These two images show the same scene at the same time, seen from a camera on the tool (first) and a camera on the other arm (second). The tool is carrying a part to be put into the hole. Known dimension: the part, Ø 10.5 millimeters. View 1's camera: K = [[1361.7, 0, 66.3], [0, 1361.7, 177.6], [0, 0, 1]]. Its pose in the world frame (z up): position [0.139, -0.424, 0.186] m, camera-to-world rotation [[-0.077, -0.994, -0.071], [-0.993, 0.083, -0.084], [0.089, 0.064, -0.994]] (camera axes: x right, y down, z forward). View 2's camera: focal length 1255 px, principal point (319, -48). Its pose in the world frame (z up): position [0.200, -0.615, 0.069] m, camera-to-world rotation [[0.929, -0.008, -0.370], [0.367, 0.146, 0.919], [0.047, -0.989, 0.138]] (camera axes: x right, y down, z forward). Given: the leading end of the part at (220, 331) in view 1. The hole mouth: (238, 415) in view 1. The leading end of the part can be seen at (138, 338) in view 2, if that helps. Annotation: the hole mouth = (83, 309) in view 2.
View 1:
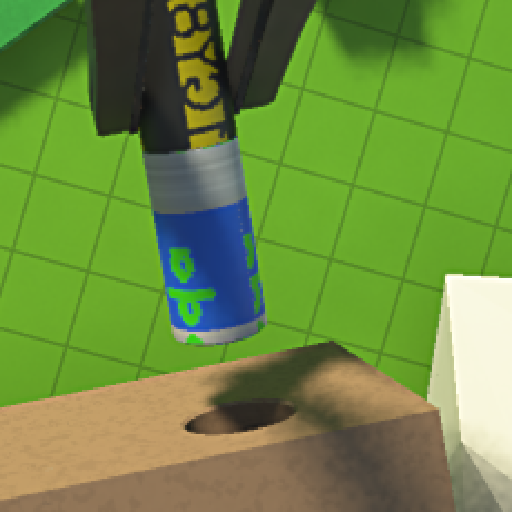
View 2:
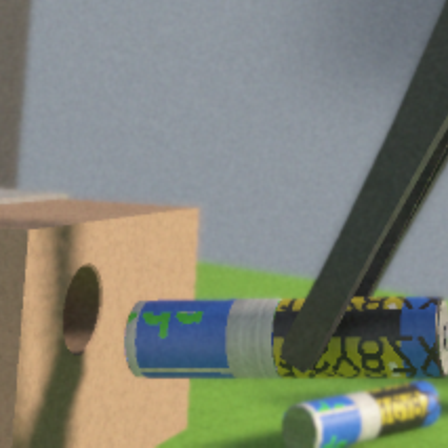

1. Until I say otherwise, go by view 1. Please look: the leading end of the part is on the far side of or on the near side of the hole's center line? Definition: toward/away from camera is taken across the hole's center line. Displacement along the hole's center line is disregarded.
far side
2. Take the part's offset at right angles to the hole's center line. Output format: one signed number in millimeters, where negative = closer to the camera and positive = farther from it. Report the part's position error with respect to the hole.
3.3
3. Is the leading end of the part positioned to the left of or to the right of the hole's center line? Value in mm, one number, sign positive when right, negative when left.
-0.4
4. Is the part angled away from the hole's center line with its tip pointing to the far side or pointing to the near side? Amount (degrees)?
far side, 5 deg
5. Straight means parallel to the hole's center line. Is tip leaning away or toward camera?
away
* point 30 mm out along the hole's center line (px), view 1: (191, 146)
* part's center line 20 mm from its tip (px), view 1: (191, 156)
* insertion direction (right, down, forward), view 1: [0.18, 0.98, 0.08]
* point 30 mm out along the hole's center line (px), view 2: (282, 327)
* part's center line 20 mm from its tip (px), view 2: (272, 338)
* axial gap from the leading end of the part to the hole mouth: 8.8 mm
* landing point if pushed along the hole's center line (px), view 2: (81, 333)
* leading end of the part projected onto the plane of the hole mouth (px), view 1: (234, 408)
